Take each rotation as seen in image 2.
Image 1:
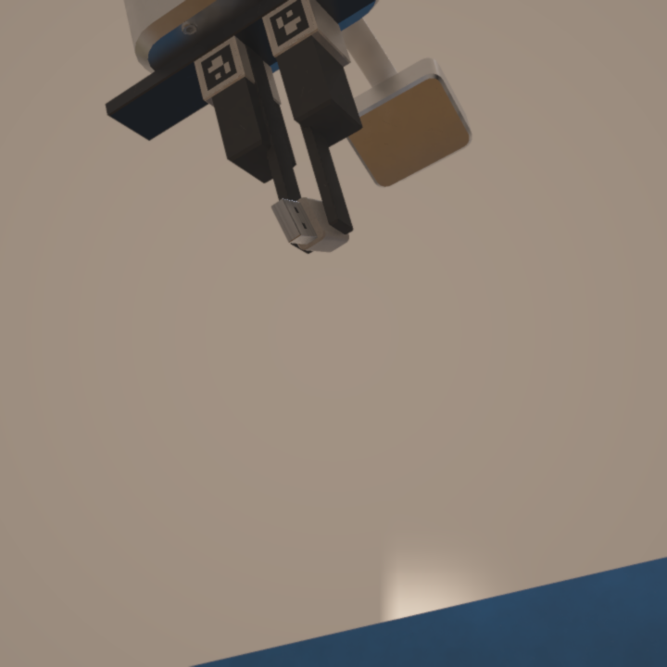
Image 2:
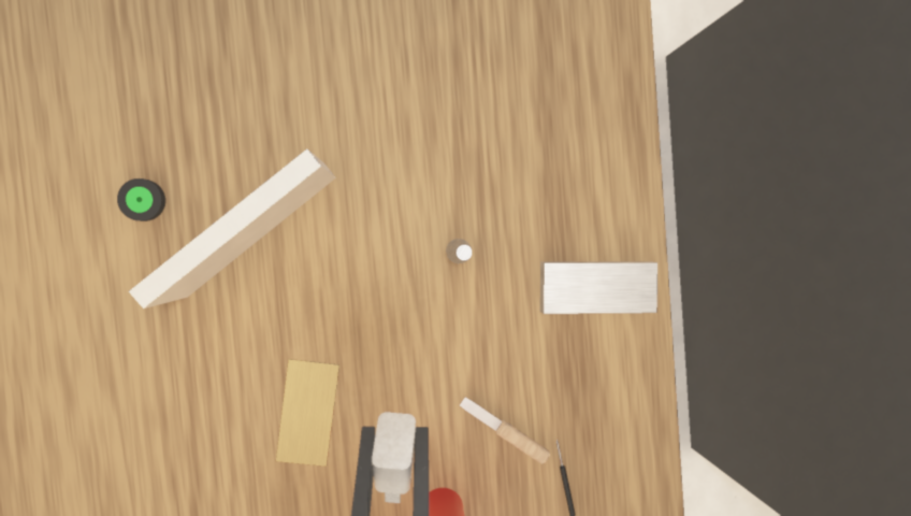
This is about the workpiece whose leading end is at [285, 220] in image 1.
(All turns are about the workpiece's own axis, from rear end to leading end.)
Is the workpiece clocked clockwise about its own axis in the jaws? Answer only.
Yes
